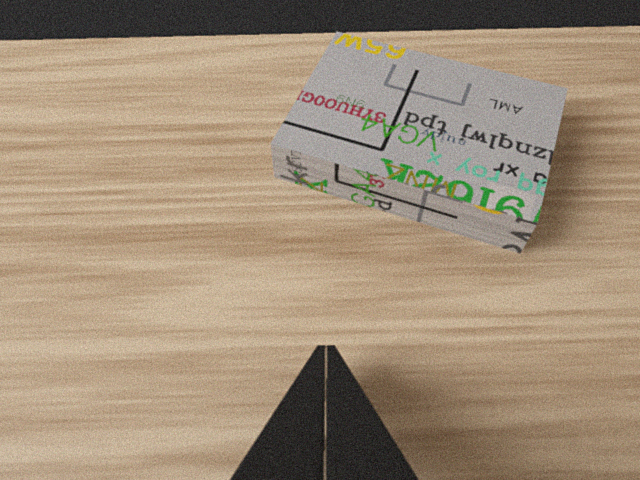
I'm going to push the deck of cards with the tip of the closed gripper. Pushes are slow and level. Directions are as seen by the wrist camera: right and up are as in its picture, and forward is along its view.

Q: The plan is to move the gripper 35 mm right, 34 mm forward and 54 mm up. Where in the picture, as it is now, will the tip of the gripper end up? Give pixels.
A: (434, 172)

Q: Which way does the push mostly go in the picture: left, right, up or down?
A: up

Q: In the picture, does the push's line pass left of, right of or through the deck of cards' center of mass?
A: Right of it

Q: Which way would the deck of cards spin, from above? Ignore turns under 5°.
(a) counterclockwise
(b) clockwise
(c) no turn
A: a
